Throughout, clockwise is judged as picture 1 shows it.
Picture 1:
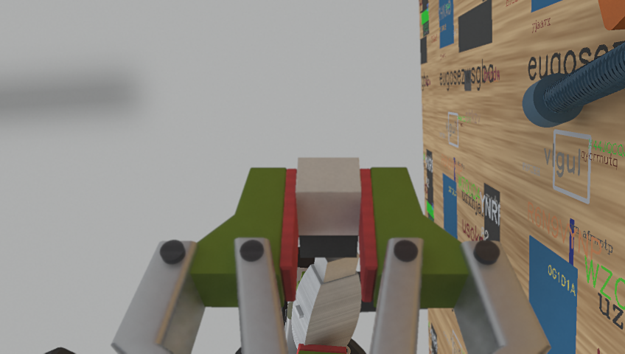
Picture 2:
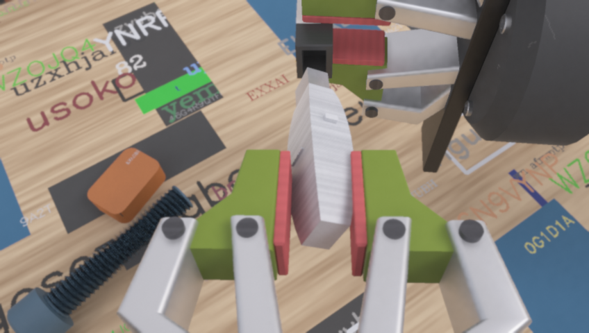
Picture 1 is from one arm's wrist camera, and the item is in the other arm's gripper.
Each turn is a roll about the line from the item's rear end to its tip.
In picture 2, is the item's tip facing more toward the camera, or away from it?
Away

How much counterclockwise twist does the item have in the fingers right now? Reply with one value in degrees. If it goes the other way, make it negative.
+24
